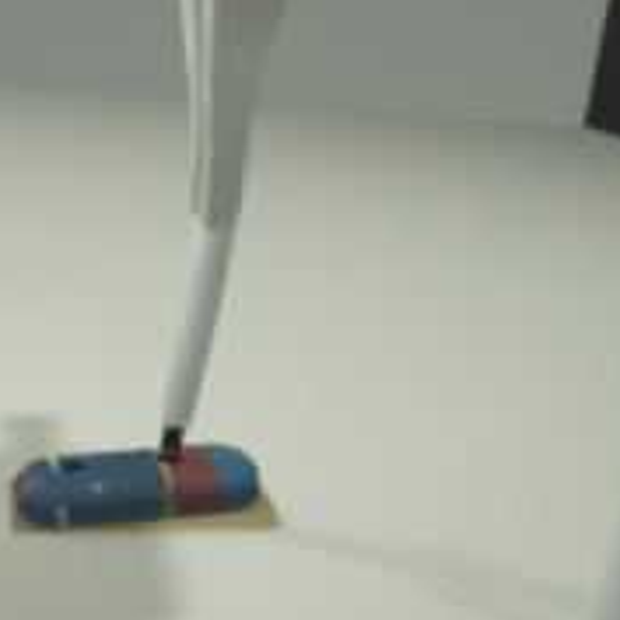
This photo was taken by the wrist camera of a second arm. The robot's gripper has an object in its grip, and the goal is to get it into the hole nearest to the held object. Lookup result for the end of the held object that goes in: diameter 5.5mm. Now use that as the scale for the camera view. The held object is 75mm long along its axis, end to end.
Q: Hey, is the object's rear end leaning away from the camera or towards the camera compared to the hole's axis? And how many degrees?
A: away, 13°

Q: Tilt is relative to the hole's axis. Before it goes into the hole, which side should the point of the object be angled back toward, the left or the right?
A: It should be angled back toward the right.

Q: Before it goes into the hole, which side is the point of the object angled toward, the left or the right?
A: It's angled toward the left.
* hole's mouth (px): (170, 458)
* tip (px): (170, 448)
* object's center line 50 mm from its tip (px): (213, 246)
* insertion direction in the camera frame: [0.00, 0.90, 0.45]
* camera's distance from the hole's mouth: 28.5 cm
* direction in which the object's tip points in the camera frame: [-0.22, 0.95, 0.22]
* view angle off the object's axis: 80°
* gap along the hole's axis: 2.7 mm
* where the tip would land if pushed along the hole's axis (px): (170, 458)
